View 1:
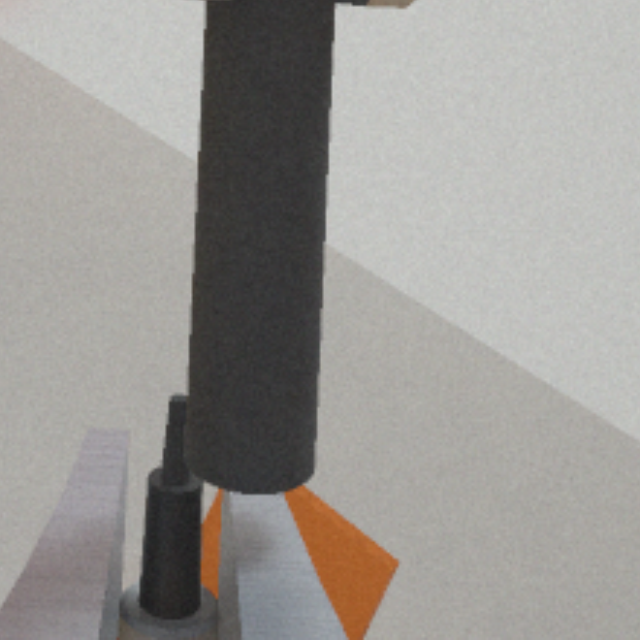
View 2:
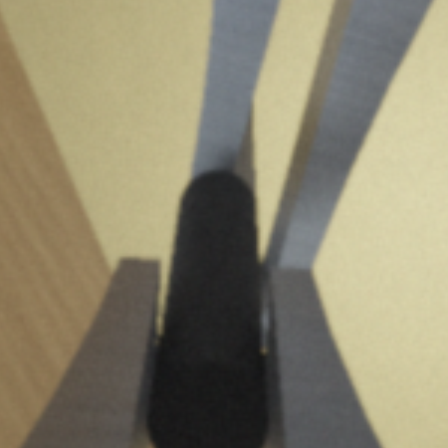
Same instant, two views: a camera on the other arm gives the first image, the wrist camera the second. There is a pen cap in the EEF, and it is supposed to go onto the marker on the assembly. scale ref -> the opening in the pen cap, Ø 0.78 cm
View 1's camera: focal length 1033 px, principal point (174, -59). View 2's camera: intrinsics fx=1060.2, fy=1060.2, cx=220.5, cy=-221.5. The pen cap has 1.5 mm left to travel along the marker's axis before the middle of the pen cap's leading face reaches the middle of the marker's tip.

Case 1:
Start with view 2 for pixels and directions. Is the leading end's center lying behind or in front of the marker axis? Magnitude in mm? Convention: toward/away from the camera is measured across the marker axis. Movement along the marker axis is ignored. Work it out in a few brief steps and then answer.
View 2: leading end at (217, 209), marker at (228, 331)
View 1: leading end at (249, 463), marker at (179, 397)
Let g be the gap along the axis, d the offset away from view 2's camera, and s the offset to the right in view 2
s ≈ -2.0 mm
In view 2 it looks -15.3 mm out along the axis: 0.44 g + 0.9 d + 0.01 s = -15.3
In view 1 it looks -4.9 mm out along the axis: 0.93 g + 0.36 d - 0.09 s = -4.9
Solving: g = 1.4 mm, d = -17.6 mm
Final answer: In front, 17.6 mm

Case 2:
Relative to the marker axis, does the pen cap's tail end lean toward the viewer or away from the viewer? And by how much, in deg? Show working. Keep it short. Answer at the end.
If it were straight, the pen cap would be seen about 20° from end-on
It's seen about 20° from end-on
Its tail end leans 20 - 20 = 0°
Final answer: 0°

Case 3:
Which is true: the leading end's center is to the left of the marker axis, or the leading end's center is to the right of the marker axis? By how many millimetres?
Left, 2.0 mm
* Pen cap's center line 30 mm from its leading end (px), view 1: (265, 113)
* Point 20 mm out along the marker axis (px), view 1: (188, 200)
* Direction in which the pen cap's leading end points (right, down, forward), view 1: [-0.05, 1.00, -0.03]
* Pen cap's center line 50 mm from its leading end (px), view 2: (208, 409)
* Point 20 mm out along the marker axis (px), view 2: (226, 411)
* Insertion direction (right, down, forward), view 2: [0.02, 0.03, 1.00]
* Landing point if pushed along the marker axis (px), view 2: (218, 205)
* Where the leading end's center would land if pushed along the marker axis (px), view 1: (248, 481)

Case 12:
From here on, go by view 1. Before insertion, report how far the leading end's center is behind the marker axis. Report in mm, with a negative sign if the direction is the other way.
-16.5

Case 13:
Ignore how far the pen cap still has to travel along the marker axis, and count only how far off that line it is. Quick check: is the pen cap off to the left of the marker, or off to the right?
It's off to the right.
